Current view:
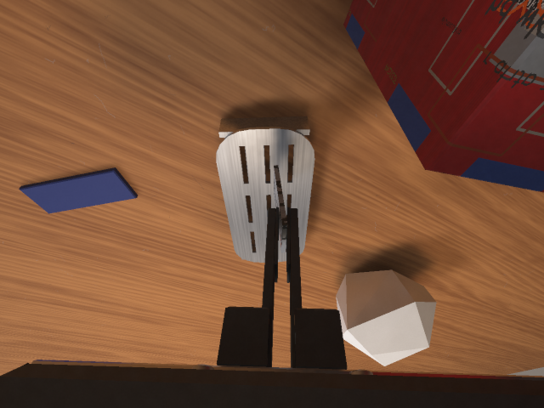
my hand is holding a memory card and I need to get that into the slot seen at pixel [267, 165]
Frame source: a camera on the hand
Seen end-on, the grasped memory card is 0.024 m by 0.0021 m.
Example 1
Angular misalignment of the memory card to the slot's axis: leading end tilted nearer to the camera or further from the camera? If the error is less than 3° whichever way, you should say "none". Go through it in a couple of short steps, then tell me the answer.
If it were straight, the memory card would be seen about 44° from end-on
It's seen about 51° from end-on
Its tail end leans 51 - 44 = 7° further from the camera, so its leading end points nearer to the camera
So: nearer
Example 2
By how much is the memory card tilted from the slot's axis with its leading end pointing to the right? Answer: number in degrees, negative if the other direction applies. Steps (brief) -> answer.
Leading end at [275, 181]
30 mm back along its center line: [283, 236]
If it were straight, that would be at [278, 231]
The difference has a component of 5.5 px to the right
At about 2.38 px/mm, that's 5.5 / 2.38 = 2.3 mm
Its tail end leans asin(2.3 / 30) = 4° that way, so its leading end points to the left
So: -4
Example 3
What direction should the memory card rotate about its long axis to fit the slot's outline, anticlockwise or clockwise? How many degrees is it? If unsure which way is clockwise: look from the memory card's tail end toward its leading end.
0°
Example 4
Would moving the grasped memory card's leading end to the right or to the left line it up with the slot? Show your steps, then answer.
Leading end at [275, 181], slot at [267, 165]
Gap along the axis ≈ 9.5 mm
Pushed straight in, it lands at [275, 168]
Its miss has a component of 7.6 px to the right
Scale that way ≈ 1.99 px/mm
Offset = 7.6 / 1.99 = 3.8 mm
So: left
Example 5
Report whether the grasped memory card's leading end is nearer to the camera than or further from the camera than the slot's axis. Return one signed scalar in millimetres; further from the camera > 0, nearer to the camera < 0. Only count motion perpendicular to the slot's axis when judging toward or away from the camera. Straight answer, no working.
2.3
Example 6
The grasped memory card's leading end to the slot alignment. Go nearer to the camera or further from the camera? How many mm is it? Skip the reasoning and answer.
2.3 mm nearer
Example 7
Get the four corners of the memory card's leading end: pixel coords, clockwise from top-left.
[273, 165], [278, 164], [277, 196], [273, 196]
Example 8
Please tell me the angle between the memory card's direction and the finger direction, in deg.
14
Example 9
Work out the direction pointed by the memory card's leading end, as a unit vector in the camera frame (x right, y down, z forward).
[-0.10, -0.81, 0.58]
